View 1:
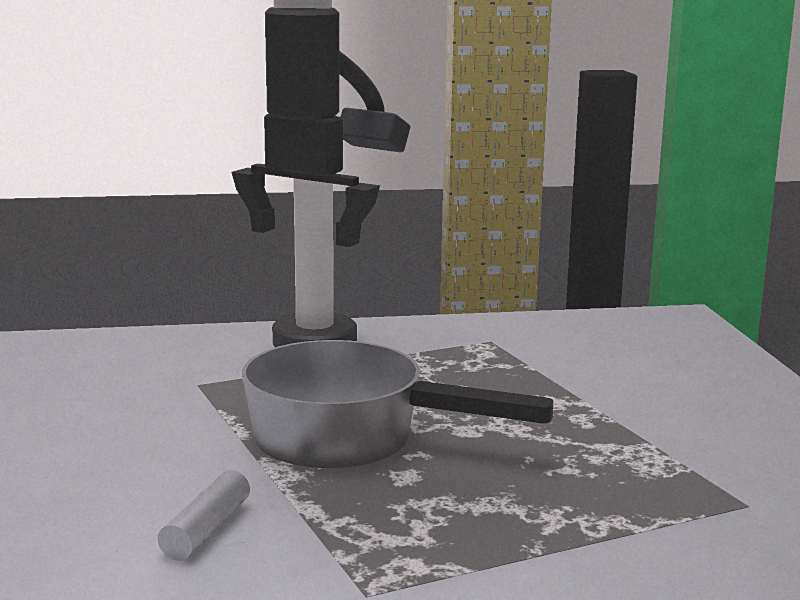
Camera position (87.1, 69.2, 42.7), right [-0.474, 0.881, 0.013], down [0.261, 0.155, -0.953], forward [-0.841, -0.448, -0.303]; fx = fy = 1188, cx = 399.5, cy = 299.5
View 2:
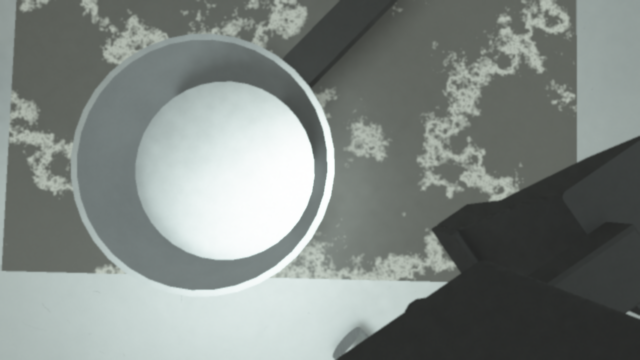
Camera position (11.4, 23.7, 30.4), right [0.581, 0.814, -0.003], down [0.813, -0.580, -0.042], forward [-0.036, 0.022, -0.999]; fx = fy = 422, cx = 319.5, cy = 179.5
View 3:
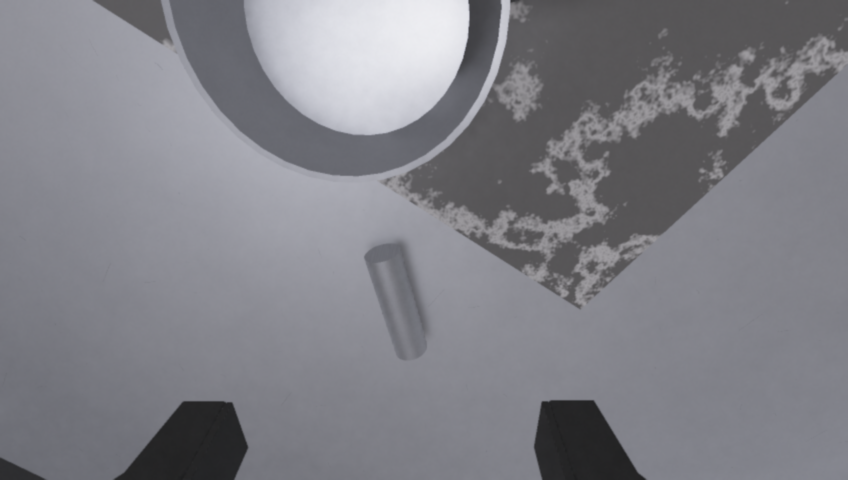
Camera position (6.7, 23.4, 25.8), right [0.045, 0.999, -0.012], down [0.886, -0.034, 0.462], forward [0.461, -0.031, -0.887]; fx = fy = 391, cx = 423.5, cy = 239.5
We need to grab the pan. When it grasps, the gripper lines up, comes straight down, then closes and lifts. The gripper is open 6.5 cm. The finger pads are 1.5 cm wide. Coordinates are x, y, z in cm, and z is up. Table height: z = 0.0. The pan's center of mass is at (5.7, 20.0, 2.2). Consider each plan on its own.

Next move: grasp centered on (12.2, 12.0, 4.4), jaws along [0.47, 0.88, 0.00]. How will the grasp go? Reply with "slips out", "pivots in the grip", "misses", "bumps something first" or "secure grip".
misses

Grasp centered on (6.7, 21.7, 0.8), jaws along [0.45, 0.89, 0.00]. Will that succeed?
No
